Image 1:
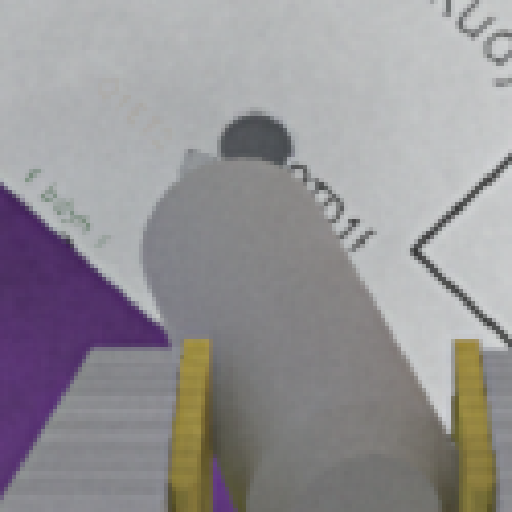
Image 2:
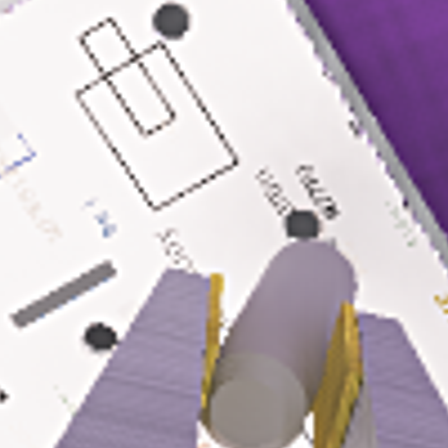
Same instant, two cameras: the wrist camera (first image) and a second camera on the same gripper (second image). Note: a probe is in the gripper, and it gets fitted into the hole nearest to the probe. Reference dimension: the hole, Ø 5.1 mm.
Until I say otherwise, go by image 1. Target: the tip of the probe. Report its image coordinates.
(190, 152)
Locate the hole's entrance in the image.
(255, 152)
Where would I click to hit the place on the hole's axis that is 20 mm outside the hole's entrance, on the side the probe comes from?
(247, 258)
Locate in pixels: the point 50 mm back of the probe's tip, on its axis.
(337, 464)
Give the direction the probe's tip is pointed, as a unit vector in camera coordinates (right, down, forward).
[-0.20, -0.40, 0.90]
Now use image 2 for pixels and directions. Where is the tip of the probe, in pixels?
(332, 239)
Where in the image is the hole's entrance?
(302, 228)
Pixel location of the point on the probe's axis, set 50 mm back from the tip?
(261, 384)
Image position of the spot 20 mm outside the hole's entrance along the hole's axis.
(305, 286)
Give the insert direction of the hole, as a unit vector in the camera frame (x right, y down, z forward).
[0.00, -0.41, 0.91]
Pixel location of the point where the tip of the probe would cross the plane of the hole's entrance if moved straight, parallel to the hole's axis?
(332, 237)
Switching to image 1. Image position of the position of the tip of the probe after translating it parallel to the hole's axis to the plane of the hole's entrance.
(190, 148)
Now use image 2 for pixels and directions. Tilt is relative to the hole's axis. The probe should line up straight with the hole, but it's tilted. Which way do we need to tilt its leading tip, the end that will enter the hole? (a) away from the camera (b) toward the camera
b
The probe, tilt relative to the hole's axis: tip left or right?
Right
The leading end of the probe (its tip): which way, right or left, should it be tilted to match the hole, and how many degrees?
Left, 11°
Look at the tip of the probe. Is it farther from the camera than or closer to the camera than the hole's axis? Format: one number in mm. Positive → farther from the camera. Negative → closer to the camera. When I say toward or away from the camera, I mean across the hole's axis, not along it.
1.7
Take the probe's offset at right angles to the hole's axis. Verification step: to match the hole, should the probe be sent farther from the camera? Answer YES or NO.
NO
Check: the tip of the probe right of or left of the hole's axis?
Right
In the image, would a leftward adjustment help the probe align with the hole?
Yes
